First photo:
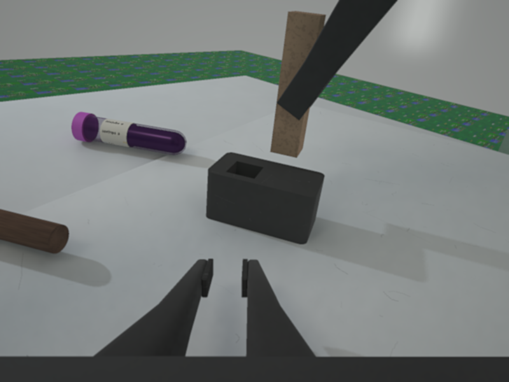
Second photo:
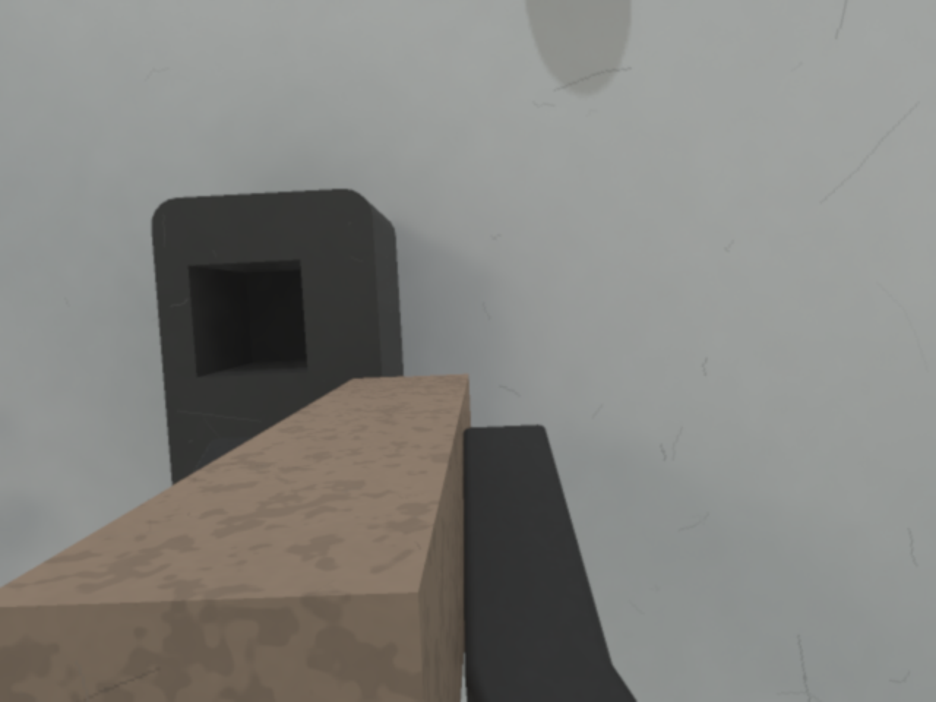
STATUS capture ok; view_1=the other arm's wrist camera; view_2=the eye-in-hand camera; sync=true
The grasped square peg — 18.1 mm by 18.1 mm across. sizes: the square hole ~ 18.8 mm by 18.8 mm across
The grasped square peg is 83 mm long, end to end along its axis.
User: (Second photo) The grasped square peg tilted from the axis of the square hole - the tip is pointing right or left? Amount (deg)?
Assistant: 1° right
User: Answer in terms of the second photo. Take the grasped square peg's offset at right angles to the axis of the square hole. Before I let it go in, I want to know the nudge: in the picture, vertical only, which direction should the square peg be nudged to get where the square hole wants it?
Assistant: Up
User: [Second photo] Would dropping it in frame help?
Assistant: No
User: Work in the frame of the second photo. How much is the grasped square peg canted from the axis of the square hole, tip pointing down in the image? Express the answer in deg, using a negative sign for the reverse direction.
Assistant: 0
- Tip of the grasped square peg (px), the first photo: [286, 150]
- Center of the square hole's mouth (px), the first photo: [245, 169]
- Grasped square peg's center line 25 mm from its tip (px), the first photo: [292, 114]
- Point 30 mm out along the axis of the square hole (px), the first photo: [249, 123]
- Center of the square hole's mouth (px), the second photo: [248, 319]
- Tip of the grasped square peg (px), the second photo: [413, 433]
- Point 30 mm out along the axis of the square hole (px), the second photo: [171, 324]
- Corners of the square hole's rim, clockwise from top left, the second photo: [187, 265], [300, 259], [307, 372], [196, 377]
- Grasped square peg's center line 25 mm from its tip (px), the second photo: [393, 471]
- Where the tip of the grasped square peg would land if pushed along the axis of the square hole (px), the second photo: [418, 425]
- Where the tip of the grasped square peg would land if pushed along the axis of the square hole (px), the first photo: [285, 160]
